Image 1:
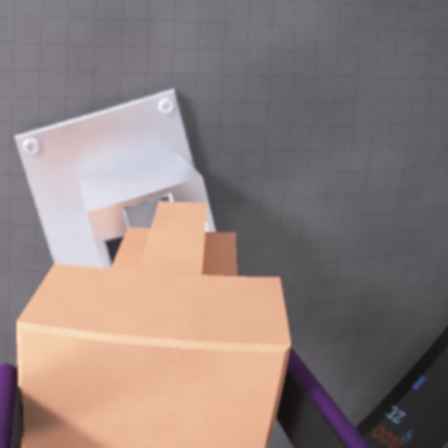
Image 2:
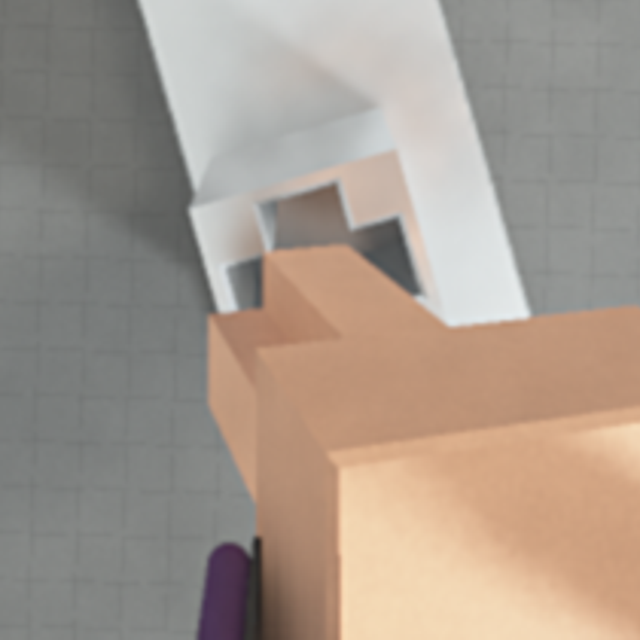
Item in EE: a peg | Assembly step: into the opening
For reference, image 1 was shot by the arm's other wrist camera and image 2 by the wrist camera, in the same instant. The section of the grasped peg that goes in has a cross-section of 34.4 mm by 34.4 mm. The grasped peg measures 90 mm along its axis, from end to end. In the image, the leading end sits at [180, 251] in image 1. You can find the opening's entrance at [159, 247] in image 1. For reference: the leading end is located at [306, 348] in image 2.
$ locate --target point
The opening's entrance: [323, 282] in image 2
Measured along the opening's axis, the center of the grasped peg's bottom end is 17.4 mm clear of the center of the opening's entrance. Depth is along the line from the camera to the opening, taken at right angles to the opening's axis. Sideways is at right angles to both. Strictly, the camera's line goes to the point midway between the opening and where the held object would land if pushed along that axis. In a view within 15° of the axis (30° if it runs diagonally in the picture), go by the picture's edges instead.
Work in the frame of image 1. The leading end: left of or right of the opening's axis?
right
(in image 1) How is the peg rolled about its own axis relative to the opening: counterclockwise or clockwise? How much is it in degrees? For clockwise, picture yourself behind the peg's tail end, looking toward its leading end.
clockwise, 16.3 deg
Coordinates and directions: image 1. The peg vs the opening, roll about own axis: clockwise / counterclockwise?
clockwise
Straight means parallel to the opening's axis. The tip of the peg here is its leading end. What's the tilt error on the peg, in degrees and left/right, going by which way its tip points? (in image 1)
15.9° right
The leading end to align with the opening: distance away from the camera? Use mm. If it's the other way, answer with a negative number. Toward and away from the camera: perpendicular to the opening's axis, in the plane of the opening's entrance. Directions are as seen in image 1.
3
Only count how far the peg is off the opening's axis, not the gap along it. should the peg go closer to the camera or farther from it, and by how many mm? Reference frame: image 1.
farther from the camera, 3 mm
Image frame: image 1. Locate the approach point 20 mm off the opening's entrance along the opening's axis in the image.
[170, 270]
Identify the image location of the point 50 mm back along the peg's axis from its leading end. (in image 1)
[164, 334]
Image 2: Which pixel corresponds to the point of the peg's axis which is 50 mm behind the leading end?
[415, 485]
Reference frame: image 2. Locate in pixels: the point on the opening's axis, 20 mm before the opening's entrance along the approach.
[325, 324]
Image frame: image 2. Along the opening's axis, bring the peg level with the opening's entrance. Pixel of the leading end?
[306, 309]
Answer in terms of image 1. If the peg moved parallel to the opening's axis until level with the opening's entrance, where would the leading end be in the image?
[169, 233]
